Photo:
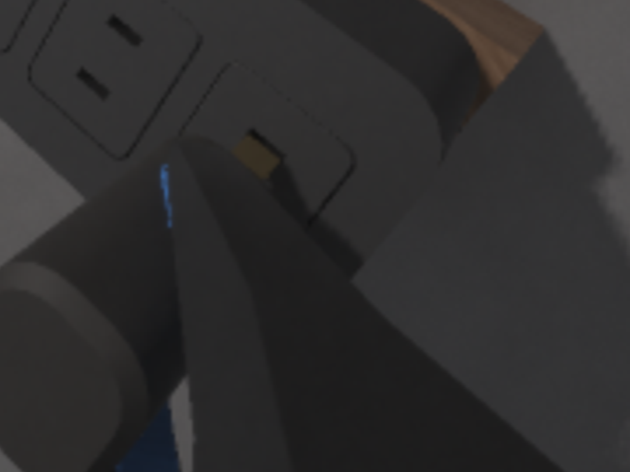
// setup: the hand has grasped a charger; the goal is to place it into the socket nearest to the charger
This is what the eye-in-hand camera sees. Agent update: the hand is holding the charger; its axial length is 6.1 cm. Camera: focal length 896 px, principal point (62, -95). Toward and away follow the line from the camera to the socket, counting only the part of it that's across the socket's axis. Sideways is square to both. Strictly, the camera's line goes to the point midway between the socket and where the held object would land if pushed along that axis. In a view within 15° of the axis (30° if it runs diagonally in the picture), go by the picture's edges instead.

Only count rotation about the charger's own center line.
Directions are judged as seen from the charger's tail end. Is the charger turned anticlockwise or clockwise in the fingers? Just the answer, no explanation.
Clockwise
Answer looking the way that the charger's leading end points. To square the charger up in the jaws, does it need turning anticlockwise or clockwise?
Anticlockwise
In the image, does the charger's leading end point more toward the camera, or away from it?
Away
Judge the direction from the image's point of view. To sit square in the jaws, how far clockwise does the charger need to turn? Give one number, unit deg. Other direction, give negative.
-14
